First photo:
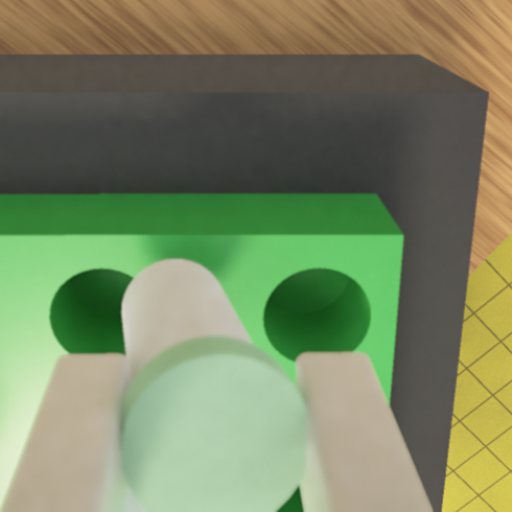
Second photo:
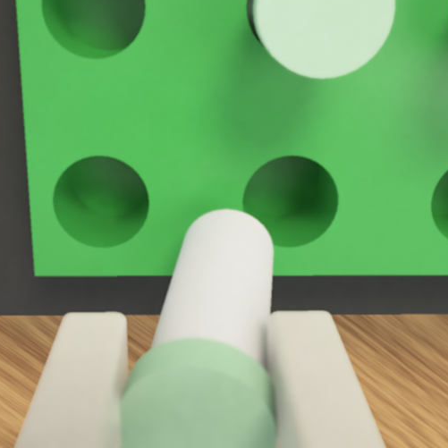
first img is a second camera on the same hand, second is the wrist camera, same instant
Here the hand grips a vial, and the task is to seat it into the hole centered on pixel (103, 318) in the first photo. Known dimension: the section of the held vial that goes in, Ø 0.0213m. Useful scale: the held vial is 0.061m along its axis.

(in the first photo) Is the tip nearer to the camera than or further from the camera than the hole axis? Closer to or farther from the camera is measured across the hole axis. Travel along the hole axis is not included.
nearer

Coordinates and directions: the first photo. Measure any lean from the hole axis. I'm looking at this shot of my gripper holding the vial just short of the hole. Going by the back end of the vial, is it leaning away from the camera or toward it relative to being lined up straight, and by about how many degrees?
Toward the camera, 9°

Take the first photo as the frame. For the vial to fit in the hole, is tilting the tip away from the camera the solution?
No

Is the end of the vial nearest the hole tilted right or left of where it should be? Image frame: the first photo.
left

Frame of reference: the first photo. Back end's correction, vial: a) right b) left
b

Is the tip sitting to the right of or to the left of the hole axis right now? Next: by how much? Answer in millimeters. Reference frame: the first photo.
14.3 mm right
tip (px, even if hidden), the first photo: (173, 308)
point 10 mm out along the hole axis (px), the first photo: (98, 339)
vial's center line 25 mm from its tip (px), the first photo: (187, 350)
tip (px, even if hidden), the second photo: (228, 248)
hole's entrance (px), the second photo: (290, 202)
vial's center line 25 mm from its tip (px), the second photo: (217, 306)
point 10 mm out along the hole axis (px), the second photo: (296, 214)
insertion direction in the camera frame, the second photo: [-0.01, -0.27, 0.96]
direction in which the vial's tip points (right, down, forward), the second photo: [0.13, -0.40, 0.91]
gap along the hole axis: 11.4 mm
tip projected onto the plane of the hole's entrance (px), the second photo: (225, 232)
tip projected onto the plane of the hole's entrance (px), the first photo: (175, 285)

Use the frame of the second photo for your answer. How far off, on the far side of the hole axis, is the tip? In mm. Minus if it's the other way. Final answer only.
2.8

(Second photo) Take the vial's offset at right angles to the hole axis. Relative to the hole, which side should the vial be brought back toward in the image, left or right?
Right
